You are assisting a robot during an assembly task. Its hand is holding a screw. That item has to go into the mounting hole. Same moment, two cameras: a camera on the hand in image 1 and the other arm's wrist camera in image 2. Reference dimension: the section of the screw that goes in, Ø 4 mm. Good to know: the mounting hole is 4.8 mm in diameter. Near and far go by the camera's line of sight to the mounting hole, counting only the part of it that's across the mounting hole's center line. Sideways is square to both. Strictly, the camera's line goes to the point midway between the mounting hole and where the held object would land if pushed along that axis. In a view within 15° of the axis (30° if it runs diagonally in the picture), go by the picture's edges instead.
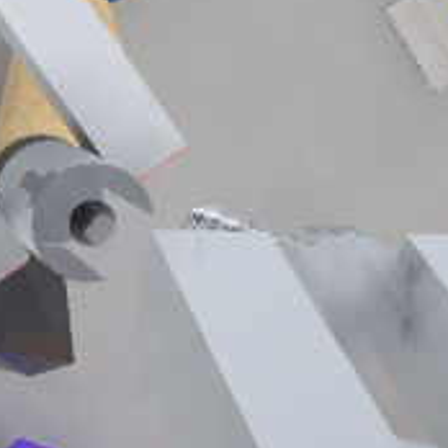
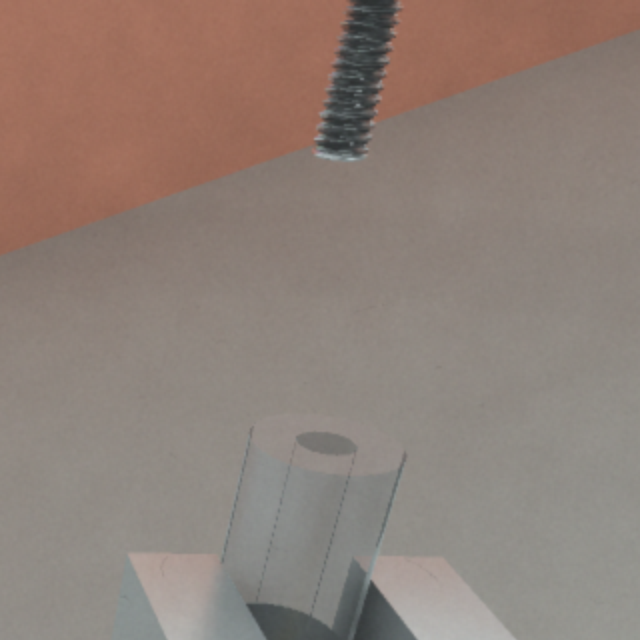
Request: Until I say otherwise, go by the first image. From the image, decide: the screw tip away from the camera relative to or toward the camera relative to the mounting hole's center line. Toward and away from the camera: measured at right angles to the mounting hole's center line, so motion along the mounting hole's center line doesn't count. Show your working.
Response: The first image: tip at (203, 226), mounting hole at (92, 223)
The second image: tip at (338, 156), mounting hole at (326, 443)
Let g be the gap along the axis, d the offset away from the first image's camera, and s the offset downward in the first image
s ≈ -5.1 mm
In the first image it looks 7.8 mm out along the axis: 0.3 g + 0.95 d + 0.05 s = 7.8
In the second image it looks 20.6 mm out along the axis: 0.93 g + 0.25 d + 0.28 s = 20.6
Solving: g = 23.4 mm, d = 1.1 mm
Answer: Away
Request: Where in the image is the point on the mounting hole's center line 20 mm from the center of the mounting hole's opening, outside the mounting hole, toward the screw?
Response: (149, 261)
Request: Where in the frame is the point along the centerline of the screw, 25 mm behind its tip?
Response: (316, 286)
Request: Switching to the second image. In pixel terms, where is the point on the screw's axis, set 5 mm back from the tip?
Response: (355, 84)
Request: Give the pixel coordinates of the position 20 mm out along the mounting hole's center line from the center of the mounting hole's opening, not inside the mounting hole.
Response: (389, 202)
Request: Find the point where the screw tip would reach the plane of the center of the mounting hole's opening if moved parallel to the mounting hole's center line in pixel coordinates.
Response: (270, 447)
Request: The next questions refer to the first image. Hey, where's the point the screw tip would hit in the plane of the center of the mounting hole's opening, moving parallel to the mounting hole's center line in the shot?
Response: (129, 186)
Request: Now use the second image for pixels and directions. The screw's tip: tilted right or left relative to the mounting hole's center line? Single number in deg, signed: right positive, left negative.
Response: 0
